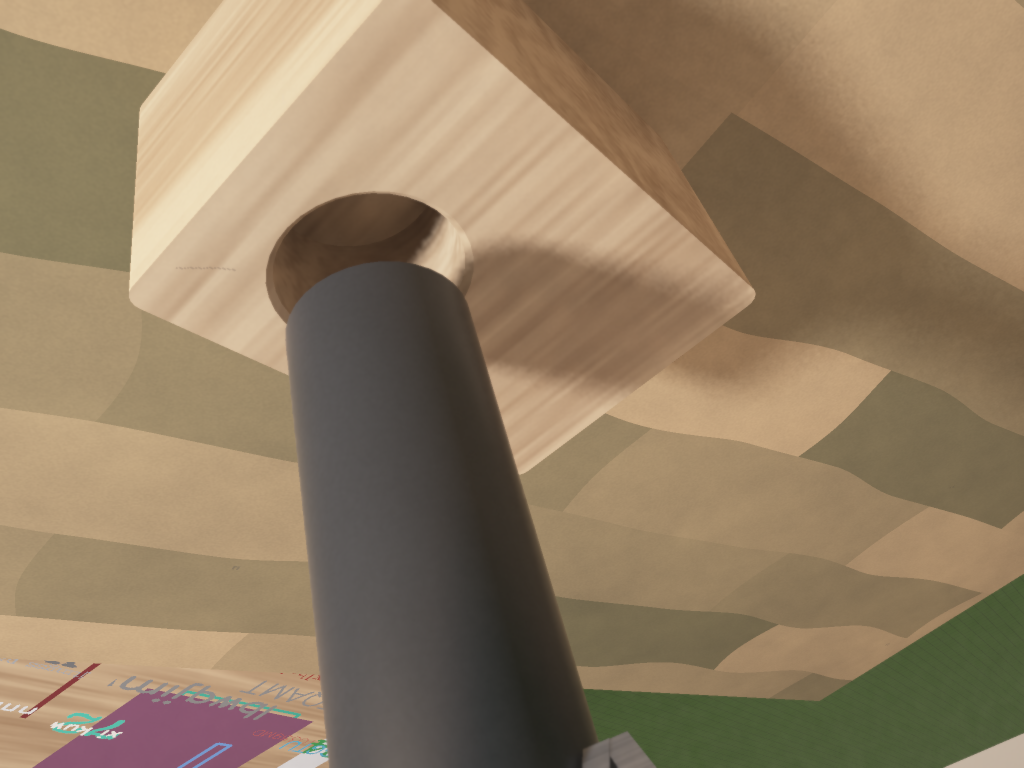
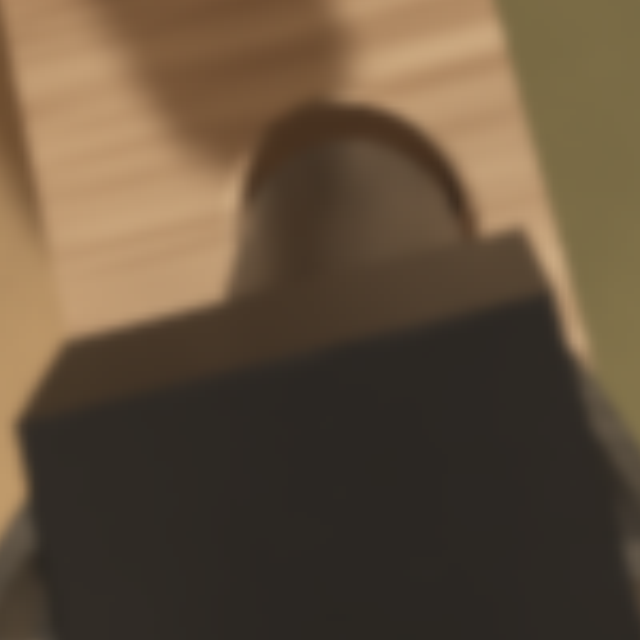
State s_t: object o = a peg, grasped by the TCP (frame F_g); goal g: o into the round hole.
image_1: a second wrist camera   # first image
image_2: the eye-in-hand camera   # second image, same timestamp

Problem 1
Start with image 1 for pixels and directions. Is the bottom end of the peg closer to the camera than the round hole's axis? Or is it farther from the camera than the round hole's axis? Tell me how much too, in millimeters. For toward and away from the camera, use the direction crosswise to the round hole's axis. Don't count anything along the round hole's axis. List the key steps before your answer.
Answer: Tip at [378, 322], round hole at [372, 277]
Gap along the axis ≈ 10.2 mm
Pushed straight in, it lands at [368, 272]
Its miss has a component of 5.4 px closer to the camera
Scale that way ≈ 5.41 px/mm
Offset = 5.4 / 5.41 = 1.0 mm
Answer: 1.0 mm closer
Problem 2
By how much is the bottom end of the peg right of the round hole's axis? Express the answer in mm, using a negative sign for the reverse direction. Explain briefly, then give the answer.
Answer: Tip at [378, 322], round hole at [372, 277]
Gap along the axis ≈ 10.2 mm
Pushed straight in, it lands at [368, 272]
Its miss has a component of 3.5 px left
Scale that way ≈ 7.16 px/mm
Offset = 3.5 / 7.16 = 0.5 mm
Answer: -0.5
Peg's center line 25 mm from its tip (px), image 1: [407, 471]
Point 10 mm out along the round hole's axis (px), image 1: [382, 326]
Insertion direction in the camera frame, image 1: [-0.24, -0.73, 0.64]
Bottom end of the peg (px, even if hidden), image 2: [351, 257]
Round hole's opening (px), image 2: [351, 229]
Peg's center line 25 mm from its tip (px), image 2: [352, 308]
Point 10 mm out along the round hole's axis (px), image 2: [352, 246]
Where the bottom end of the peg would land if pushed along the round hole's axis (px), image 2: [351, 239]
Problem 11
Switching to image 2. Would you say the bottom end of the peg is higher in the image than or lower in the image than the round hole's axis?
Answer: Lower
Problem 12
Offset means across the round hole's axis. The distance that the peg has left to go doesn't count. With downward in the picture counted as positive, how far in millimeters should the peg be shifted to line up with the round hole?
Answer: -1.1 mm
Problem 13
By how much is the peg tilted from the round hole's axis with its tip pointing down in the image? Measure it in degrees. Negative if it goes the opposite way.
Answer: 0
